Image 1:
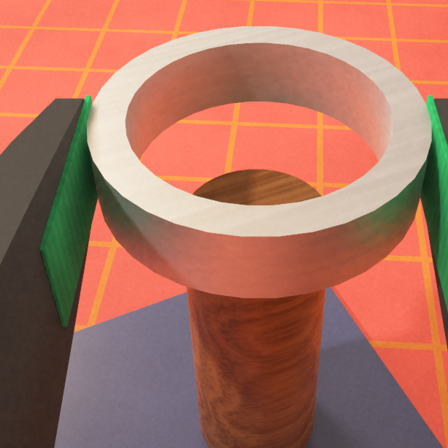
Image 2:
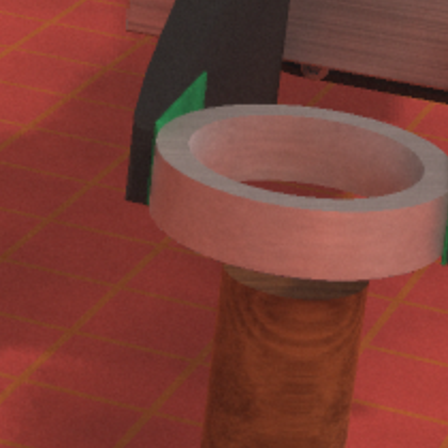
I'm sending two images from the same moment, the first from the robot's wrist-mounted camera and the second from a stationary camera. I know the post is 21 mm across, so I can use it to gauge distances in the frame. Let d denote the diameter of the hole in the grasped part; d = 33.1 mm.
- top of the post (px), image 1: [255, 218]
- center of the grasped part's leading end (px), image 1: [259, 174]
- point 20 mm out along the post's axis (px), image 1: [255, 101]
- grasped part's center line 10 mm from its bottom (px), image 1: [259, 114]
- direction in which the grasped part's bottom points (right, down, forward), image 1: [0.00, 0.75, 0.66]
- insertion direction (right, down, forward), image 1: [0.00, 0.75, 0.66]
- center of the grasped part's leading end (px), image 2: [297, 222]
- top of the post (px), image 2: [295, 269]
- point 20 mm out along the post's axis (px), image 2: [313, 138]
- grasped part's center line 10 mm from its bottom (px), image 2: [306, 156]
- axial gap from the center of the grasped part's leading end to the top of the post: 7.5 mm
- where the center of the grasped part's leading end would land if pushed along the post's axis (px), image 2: [291, 271]
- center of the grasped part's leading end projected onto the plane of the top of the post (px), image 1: [259, 214]

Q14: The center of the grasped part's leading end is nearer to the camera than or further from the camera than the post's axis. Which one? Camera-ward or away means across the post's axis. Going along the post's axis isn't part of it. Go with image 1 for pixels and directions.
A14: further

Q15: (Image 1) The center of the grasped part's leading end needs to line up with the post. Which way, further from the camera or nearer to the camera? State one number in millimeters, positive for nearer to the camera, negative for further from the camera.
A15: 0.8

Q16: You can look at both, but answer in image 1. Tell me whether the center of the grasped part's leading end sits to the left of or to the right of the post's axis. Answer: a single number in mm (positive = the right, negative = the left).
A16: 0.4

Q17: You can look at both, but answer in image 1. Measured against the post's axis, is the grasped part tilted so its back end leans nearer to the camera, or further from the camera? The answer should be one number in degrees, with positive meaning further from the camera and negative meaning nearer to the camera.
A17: 0
